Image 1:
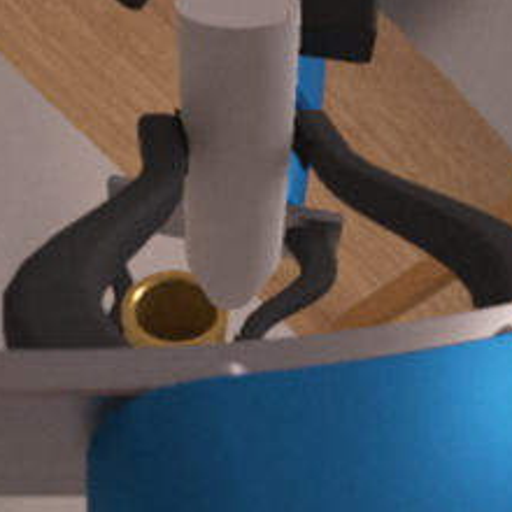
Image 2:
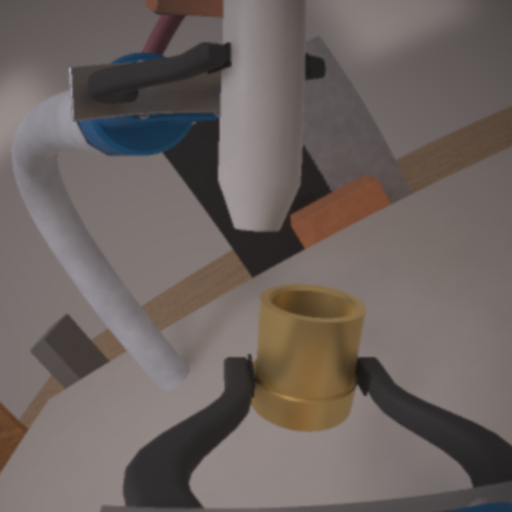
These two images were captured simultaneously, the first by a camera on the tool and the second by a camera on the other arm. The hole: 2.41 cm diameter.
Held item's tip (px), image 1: (230, 290)
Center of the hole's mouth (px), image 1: (175, 307)
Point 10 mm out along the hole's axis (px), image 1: (176, 283)
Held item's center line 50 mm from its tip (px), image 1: (236, 129)
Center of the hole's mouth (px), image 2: (313, 300)
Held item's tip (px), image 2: (257, 228)
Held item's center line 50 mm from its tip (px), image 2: (263, 59)
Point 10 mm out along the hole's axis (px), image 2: (316, 267)
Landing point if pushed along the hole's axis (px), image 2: (254, 291)
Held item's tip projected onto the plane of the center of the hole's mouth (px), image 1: (225, 337)
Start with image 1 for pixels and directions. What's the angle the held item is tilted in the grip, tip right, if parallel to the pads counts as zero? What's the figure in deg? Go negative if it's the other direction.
6
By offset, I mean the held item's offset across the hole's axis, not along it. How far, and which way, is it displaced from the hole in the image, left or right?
14.7 mm right
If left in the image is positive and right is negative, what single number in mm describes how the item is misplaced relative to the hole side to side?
-14.7 mm
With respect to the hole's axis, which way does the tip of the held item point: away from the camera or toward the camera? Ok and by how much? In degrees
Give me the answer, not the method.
Away, 3 deg
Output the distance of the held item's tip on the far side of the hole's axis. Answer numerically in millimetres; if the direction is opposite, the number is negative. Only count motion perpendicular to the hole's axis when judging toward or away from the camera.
-10.1
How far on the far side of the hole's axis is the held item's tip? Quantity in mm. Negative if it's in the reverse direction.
-10.1
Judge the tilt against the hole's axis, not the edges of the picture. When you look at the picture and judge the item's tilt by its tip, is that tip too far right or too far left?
The tip is too far right.
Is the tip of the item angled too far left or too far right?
Too far right
